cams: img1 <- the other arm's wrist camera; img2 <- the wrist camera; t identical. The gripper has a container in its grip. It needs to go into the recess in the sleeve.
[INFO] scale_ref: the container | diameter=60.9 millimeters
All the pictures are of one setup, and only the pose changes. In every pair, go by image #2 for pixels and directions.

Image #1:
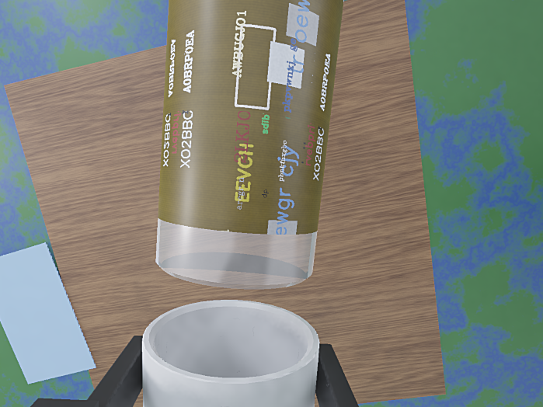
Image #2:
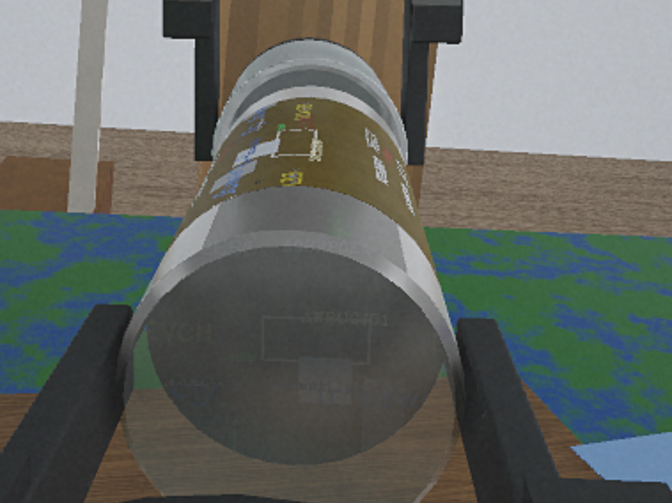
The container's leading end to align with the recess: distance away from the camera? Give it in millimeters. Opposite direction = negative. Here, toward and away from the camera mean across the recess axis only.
0.3

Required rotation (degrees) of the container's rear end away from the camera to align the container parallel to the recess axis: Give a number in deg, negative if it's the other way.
-2
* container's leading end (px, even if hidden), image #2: (310, 175)

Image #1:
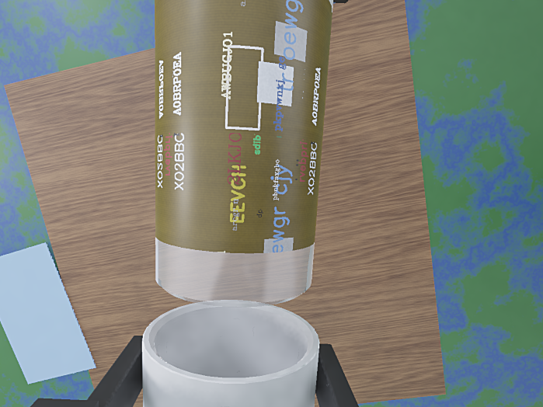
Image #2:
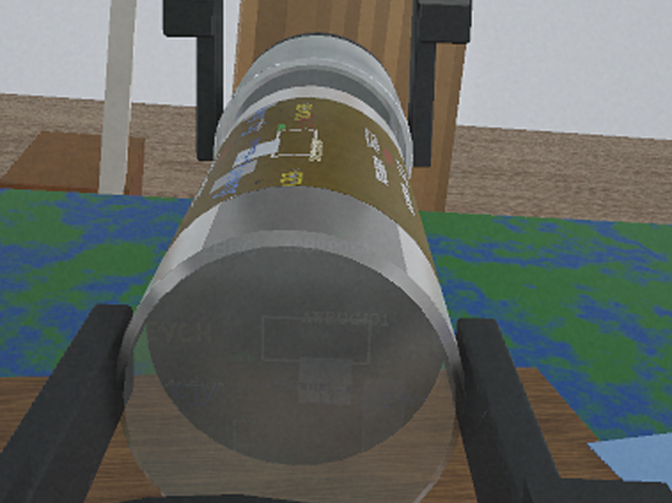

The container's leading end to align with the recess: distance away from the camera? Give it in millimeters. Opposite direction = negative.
0.0

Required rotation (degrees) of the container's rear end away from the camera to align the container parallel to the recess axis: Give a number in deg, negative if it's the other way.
0

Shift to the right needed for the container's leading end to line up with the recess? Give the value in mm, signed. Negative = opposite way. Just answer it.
0.0
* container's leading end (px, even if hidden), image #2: (310, 175)

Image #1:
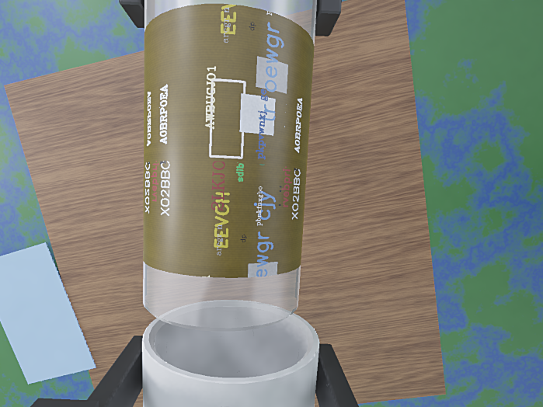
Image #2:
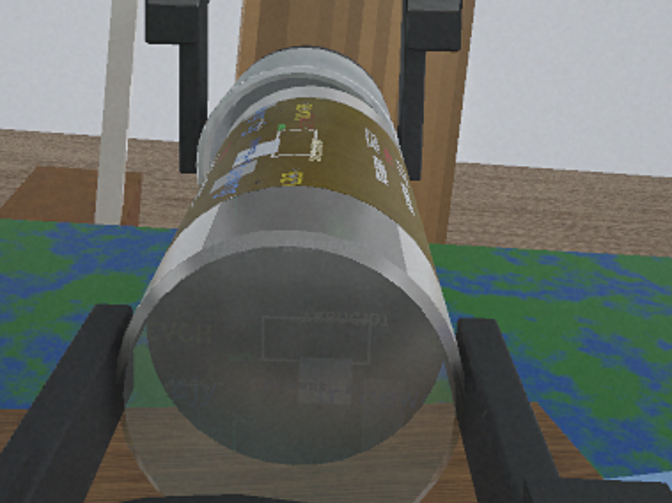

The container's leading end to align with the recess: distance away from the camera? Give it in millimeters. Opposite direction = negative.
1.3

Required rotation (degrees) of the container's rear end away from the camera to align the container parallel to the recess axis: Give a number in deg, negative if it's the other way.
-3

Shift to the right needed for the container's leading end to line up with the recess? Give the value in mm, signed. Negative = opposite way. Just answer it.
-4.4
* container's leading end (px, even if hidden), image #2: (310, 175)

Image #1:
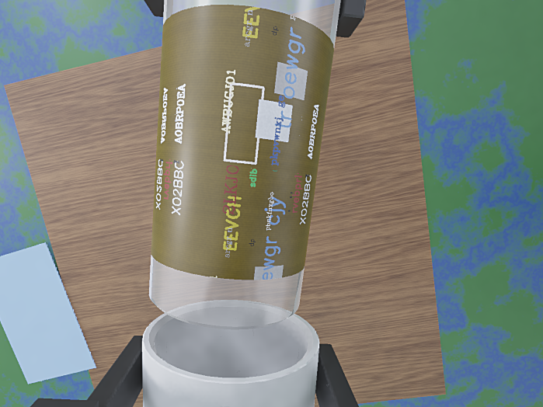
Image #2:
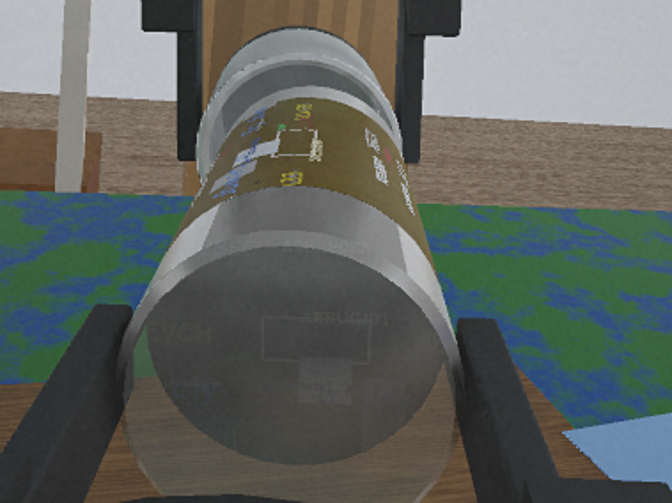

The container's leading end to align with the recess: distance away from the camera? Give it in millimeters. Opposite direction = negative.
-3.4

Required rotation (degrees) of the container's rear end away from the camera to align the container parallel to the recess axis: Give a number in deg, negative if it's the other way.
1

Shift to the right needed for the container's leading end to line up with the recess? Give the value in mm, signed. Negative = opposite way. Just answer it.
-3.4
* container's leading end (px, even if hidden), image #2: (310, 175)
